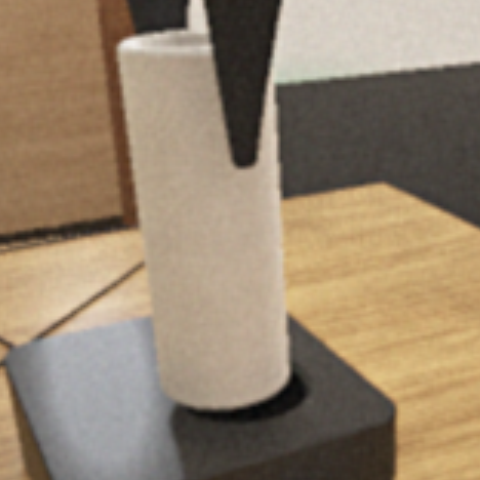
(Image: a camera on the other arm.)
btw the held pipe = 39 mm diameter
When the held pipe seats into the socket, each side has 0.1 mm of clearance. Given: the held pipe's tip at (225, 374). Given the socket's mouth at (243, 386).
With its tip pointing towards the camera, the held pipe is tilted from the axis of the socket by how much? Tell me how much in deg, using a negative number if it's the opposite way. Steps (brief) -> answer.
If it were straight, the held pipe would be seen about 62° from end-on
It's seen about 61° from end-on
Its back end leans 62 - 61 = 1° closer to the camera, so its tip points farther from the camera
Answer: -1

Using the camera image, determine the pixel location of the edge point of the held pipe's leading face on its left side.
(160, 380)

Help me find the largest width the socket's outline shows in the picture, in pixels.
126 px

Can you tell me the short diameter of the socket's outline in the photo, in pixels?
62 px

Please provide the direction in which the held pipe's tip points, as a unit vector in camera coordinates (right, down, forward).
[0.04, 0.90, 0.44]

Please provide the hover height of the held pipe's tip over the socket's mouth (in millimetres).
6.6 mm

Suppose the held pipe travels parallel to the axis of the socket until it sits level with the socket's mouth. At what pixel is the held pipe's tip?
(226, 393)

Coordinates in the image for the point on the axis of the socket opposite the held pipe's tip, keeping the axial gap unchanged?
(242, 367)
